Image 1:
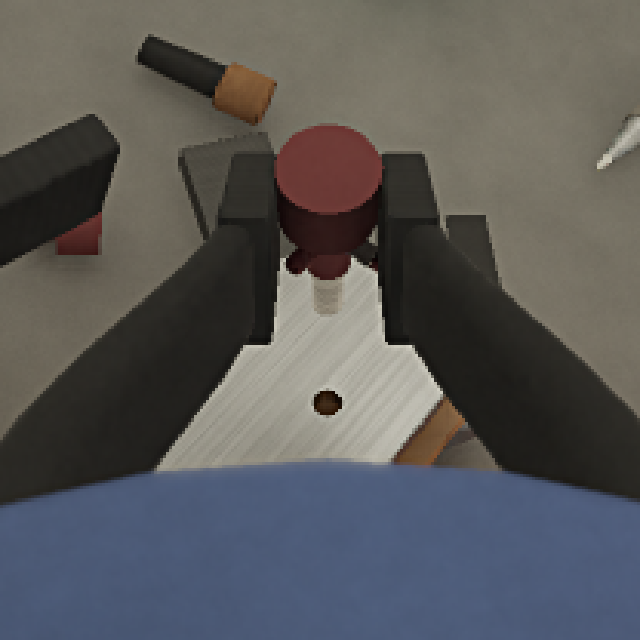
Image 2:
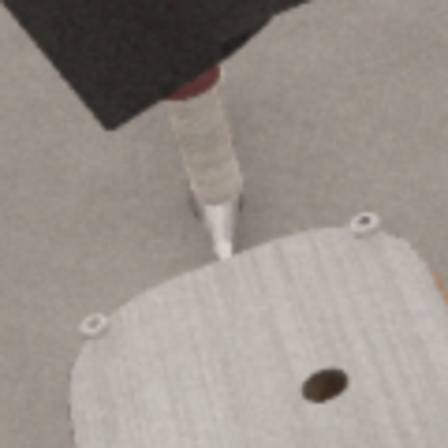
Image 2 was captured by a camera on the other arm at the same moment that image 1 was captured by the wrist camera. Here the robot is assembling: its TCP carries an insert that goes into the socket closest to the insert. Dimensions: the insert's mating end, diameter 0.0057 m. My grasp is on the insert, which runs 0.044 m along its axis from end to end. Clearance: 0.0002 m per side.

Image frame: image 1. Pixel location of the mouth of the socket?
x=327, y=402
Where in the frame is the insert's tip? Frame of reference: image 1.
x=327, y=302
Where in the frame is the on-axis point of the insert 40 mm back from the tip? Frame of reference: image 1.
x=328, y=183
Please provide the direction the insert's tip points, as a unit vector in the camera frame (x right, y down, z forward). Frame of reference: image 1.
[-0.01, 0.52, 0.86]
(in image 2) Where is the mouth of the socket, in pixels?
x=325, y=385
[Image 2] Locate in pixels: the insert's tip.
x=219, y=190
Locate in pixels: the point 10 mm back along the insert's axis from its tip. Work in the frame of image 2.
x=198, y=122
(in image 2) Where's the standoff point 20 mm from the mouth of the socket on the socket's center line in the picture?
x=275, y=256
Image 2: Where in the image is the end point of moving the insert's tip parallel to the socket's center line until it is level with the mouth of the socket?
x=292, y=375
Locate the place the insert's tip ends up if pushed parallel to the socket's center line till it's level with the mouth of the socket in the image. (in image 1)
x=326, y=380
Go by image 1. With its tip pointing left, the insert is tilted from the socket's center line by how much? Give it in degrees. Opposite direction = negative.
0
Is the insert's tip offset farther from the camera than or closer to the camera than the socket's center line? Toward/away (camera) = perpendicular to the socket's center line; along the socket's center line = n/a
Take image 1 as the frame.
farther
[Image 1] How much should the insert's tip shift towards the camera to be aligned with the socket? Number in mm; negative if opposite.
5
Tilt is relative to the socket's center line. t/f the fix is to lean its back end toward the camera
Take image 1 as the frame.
false
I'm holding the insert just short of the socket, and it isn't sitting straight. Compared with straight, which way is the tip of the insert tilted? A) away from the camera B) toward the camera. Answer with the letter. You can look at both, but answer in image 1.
A
